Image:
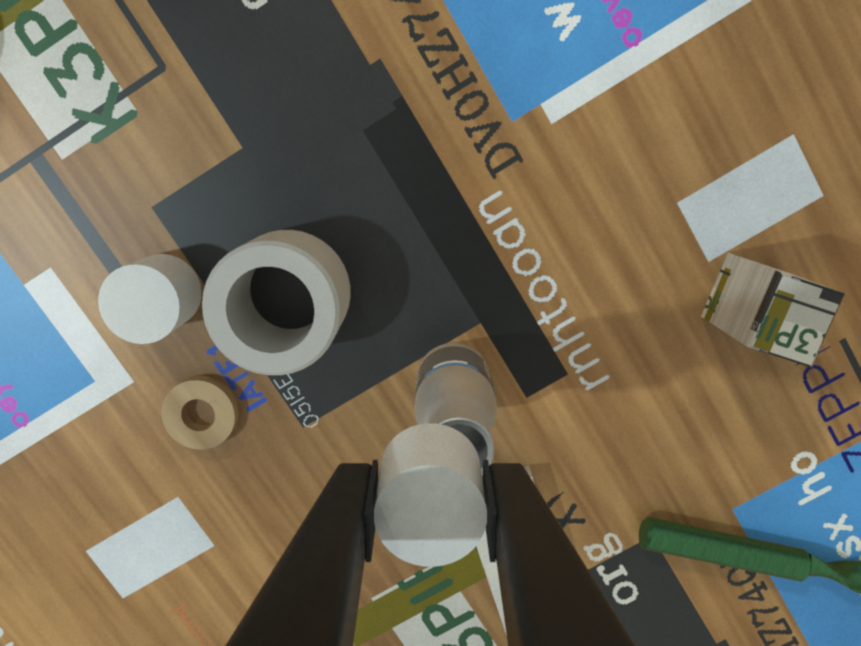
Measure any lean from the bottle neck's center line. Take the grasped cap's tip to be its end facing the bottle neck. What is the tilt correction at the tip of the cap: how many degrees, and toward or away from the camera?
2° away from the camera

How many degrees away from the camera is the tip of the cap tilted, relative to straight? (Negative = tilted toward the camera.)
-2°

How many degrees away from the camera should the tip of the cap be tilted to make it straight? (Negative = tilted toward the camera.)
2°

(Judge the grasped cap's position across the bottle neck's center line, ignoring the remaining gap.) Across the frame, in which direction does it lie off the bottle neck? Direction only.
left
